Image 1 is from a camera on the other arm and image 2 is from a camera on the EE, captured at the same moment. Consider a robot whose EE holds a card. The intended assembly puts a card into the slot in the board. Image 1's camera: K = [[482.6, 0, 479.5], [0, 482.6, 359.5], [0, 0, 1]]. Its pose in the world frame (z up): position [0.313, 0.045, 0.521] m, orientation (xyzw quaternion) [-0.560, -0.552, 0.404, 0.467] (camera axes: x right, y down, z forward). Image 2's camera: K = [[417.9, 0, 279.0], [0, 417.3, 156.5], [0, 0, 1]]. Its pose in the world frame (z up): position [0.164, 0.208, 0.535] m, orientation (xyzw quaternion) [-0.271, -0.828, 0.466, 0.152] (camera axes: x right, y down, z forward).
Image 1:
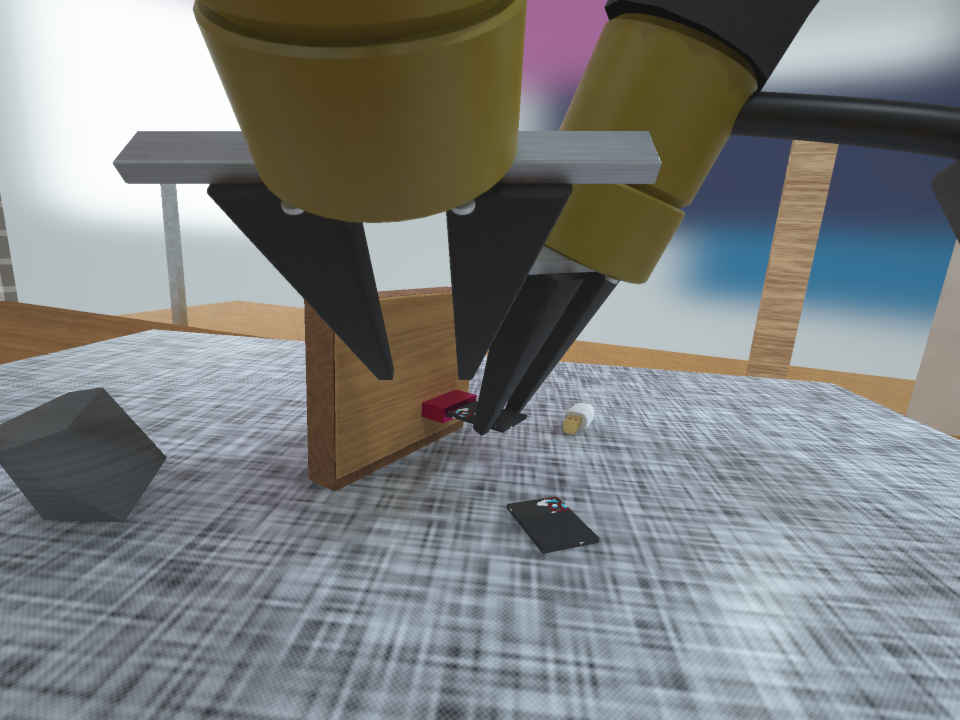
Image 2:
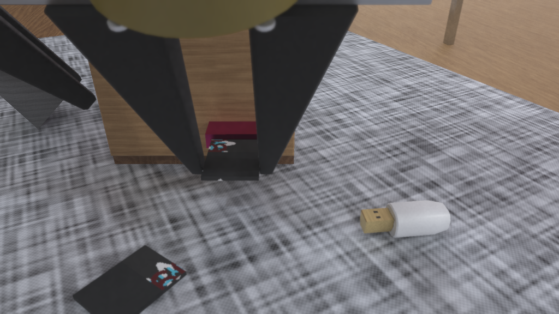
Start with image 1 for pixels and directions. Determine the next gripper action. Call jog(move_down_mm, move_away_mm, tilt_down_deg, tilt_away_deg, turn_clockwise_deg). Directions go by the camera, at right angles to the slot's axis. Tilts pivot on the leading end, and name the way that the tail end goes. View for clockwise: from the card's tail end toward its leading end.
jog(0.1, 0.0, 0, 0, 0)
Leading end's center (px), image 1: (461, 408)
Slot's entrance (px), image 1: (460, 408)
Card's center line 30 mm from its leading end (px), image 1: (511, 422)
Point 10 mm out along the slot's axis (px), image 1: (477, 413)
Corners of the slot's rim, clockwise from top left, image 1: (446, 412), (474, 400), (473, 405), (446, 417)
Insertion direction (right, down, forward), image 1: [-0.84, -0.18, 0.51]
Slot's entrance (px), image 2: (236, 141)
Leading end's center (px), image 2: (236, 141)
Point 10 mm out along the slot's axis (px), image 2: (234, 151)
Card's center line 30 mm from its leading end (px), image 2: (230, 176)
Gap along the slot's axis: 0.2 mm
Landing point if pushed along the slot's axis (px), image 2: (236, 141)
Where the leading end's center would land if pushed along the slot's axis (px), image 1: (460, 408)
